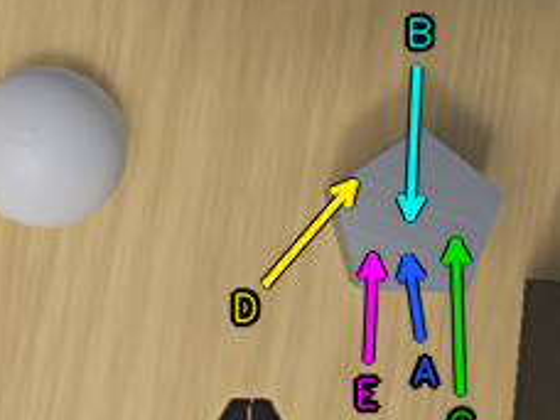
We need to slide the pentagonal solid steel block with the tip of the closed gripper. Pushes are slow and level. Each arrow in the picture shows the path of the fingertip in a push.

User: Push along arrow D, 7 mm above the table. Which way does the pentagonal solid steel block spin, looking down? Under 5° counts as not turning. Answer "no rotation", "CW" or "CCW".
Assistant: CW
